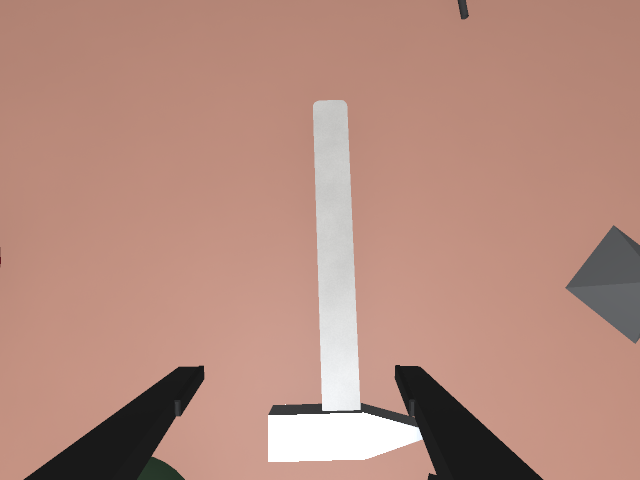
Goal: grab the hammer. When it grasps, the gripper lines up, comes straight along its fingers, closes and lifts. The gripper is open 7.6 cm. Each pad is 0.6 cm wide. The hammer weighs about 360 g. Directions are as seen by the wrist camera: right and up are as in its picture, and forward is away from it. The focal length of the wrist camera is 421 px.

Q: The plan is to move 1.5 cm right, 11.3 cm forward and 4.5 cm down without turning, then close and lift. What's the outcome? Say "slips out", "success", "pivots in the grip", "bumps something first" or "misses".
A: bumps something first

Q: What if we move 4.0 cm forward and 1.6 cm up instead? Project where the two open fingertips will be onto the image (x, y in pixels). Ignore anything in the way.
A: (226, 314) and (380, 313)

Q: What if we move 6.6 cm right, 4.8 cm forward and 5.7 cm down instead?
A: (359, 454) and (507, 454)

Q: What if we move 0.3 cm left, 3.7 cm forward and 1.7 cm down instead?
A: (218, 382) and (374, 382)

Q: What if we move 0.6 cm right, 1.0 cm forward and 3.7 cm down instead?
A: (226, 451) and (405, 451)

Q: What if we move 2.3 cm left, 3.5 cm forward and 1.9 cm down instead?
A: (176, 389) and (333, 388)

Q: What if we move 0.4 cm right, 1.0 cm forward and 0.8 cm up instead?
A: (220, 346) and (400, 346)

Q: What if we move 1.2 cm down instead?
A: (204, 401) and (394, 400)
